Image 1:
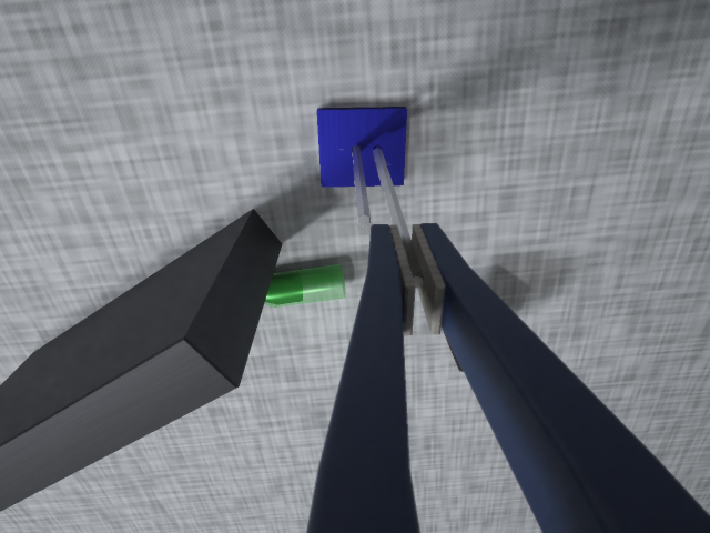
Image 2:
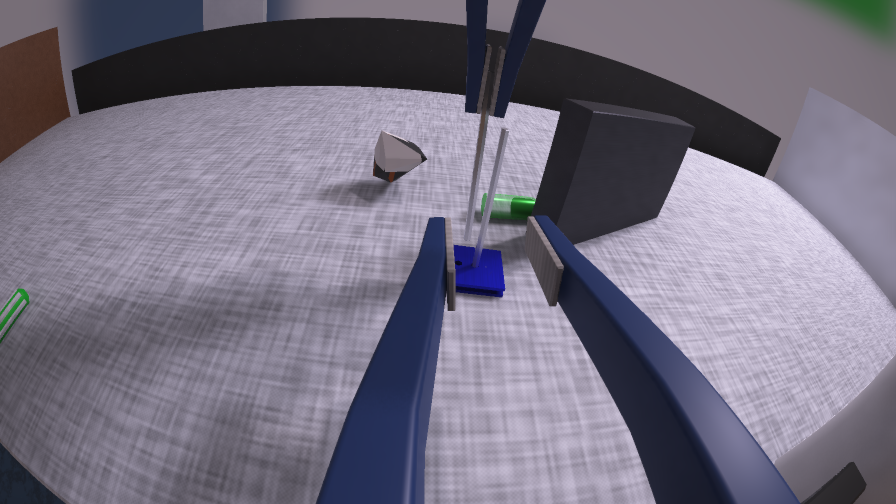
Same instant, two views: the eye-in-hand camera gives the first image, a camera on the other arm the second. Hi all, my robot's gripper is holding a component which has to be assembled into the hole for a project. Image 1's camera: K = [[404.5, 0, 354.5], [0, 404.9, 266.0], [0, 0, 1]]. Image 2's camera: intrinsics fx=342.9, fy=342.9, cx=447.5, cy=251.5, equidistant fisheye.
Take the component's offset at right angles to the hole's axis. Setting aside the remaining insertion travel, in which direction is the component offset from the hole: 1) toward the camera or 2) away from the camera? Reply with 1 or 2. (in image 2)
1
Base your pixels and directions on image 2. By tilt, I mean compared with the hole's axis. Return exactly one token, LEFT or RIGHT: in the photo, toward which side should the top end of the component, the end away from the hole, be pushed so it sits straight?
RIGHT
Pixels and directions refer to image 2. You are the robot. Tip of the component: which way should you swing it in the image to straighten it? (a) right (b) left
b
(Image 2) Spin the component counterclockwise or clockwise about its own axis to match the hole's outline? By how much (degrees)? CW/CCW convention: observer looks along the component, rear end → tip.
Unclear from this view: somewhere between 22° clockwise and 8° counterclockwise. A closer look or another angle would help.
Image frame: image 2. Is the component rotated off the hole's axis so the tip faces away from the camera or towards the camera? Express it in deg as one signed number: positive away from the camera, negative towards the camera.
-6
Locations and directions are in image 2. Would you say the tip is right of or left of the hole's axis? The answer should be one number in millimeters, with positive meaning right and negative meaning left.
2.0
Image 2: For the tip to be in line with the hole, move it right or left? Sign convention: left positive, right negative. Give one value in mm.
2.0
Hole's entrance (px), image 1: (377, 149)
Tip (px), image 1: (377, 152)
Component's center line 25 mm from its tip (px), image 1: (384, 178)
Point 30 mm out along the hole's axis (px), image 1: (384, 168)
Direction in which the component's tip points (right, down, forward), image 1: [-0.06, -0.57, 0.82]
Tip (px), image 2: (466, 239)
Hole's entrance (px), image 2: (458, 263)
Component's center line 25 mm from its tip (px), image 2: (473, 193)
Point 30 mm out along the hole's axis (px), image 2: (467, 216)
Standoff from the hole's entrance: 18.9 mm
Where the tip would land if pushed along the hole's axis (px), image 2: (461, 267)
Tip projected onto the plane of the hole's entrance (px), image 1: (373, 141)
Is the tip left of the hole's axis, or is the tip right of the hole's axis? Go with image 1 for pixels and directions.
Left
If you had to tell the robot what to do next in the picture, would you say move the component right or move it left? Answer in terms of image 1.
I'd say move it right.
